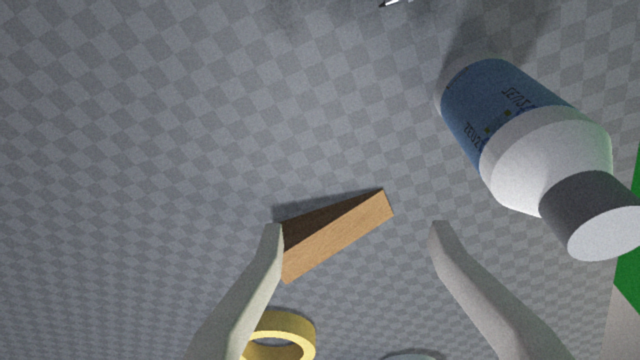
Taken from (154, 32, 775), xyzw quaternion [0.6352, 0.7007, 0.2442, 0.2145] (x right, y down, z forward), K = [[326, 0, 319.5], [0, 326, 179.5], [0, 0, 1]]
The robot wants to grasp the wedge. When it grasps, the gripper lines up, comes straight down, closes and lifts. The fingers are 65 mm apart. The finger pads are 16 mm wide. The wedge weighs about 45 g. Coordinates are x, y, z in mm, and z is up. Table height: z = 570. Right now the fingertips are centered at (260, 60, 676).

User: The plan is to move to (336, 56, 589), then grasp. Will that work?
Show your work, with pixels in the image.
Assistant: Open fingertips: (283, 218) and (364, 217)
Their height above the table: 19 mm
Way in: clear.
The fingers overlap it by 5 mm from their tips.
They meet a corner or a slope.
That's too steep for friction to hold.
Answer: No

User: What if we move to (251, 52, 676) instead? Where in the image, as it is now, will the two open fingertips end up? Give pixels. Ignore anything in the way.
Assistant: (264, 219) and (417, 216)

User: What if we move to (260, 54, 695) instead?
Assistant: (264, 270) and (428, 267)

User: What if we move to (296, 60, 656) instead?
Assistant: (283, 253) and (399, 251)

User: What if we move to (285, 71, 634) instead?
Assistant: (305, 212) and (415, 210)
